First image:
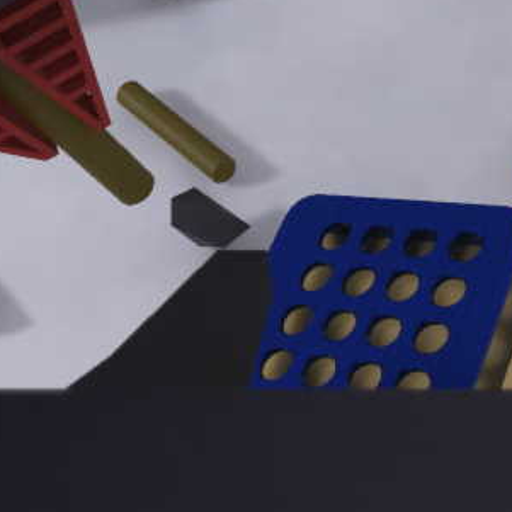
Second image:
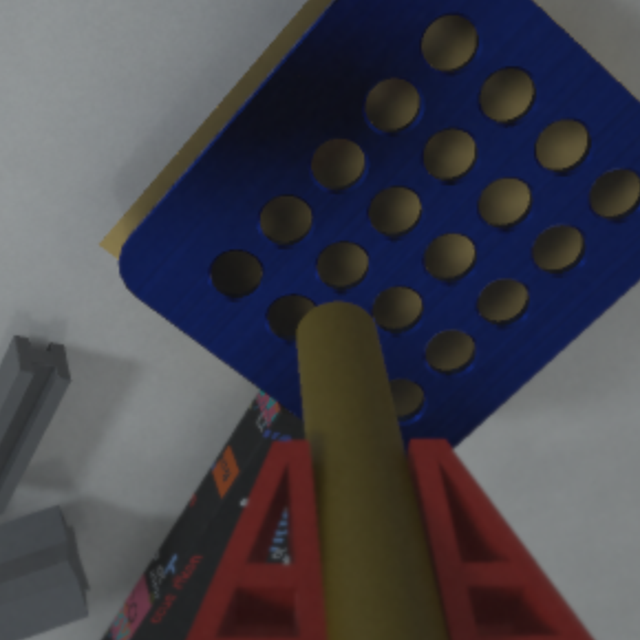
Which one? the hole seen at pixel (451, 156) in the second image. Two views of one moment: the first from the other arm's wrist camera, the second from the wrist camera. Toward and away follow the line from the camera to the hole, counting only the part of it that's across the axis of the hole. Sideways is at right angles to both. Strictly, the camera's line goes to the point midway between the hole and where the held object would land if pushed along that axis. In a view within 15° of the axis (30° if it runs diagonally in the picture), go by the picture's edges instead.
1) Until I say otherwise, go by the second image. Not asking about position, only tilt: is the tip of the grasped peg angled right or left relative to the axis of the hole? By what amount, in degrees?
4 deg right
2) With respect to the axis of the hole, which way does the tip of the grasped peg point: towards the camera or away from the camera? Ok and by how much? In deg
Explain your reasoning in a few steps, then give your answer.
If it were straight, the grasped peg would be seen about 28° from end-on
It's seen about 34° from end-on
Its tail end leans 34 - 28 = 6° away from the camera, so its tip points towards the camera
Final answer: 6 deg towards
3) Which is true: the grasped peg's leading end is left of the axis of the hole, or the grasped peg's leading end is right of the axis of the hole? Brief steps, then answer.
Tip at [335, 330], hole at [451, 156]
Gap along the axis ≈ 60.2 mm
Pushed straight in, it lands at [298, 167]
Its miss has a component of 142.1 px left
Scale that way ≈ 5.91 px/mm
Offset = 142.1 / 5.91 = 24.0 mm
Final answer: Left
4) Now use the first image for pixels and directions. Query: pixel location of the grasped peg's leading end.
[139, 190]
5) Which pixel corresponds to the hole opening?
[357, 279]
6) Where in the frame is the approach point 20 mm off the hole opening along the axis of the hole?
[323, 235]
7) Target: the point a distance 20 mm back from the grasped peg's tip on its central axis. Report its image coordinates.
[82, 137]
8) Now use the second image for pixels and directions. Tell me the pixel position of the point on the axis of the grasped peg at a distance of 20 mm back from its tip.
[354, 450]
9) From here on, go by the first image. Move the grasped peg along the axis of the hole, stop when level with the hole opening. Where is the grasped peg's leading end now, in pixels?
[272, 330]
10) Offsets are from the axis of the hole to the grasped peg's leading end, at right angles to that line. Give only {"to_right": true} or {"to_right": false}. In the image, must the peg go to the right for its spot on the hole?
{"to_right": true}
